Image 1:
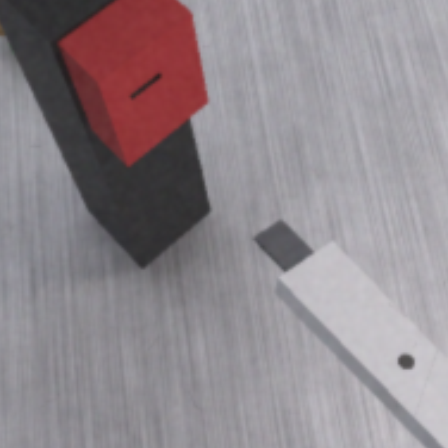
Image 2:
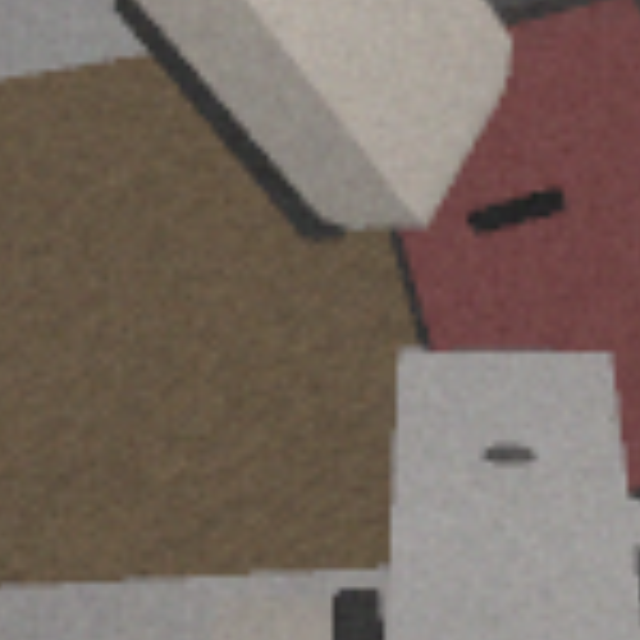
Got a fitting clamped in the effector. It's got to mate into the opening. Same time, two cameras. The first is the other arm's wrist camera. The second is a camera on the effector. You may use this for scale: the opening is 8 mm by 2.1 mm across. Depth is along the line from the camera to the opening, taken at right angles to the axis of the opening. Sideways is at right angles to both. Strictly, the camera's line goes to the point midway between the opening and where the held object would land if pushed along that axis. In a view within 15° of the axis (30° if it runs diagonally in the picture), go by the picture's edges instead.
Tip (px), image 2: [503, 356]
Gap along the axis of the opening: 40.1 mm

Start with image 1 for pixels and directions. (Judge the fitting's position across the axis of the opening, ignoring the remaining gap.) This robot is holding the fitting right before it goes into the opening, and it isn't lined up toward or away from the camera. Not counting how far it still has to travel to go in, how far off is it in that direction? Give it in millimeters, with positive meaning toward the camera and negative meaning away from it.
+0.9 mm

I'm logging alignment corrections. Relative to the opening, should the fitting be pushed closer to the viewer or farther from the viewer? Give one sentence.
It should be pushed farther from the viewer.

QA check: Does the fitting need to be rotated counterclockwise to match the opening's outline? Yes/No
Yes

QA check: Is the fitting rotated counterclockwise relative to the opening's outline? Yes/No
No
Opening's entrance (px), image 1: [146, 86]

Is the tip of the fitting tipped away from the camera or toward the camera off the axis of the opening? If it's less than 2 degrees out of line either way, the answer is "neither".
Away

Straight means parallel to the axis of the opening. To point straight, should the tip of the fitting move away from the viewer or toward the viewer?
toward
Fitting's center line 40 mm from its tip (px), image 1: [417, 383]
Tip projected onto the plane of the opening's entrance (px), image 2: [476, 222]
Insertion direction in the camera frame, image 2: [-0.01, 0.01, 1.00]
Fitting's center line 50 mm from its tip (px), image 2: [511, 571]
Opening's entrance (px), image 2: [517, 211]
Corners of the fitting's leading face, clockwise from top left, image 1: [253, 236], [281, 218], [280, 222], [252, 240]
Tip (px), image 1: [267, 229]
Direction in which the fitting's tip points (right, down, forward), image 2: [0.04, 0.06, 1.00]
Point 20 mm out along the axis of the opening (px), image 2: [533, 271]
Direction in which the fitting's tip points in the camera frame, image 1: [-0.67, -0.62, 0.41]
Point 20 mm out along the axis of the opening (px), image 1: [210, 149]
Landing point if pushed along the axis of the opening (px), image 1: [132, 96]
